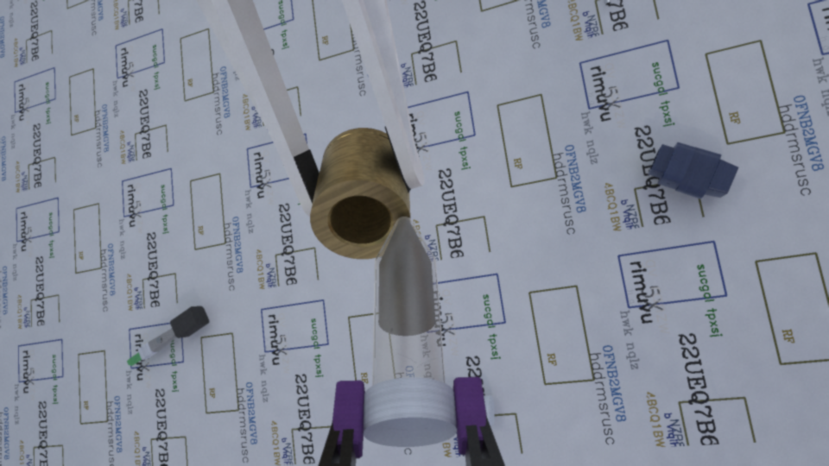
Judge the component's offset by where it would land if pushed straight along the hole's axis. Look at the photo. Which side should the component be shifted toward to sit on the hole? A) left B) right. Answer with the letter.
A

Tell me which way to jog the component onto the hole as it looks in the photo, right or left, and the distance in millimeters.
Left, 13.5 millimeters

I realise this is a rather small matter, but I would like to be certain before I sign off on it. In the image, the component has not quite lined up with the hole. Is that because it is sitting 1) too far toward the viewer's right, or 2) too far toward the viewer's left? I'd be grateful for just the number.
1

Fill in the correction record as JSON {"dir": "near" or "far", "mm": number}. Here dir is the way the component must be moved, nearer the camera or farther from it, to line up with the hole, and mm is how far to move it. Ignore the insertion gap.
{"dir": "far", "mm": 1.9}

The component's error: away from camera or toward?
Toward the camera.

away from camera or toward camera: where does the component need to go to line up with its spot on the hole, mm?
away from camera, 1.9 mm

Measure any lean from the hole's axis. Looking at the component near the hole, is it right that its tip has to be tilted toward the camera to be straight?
No
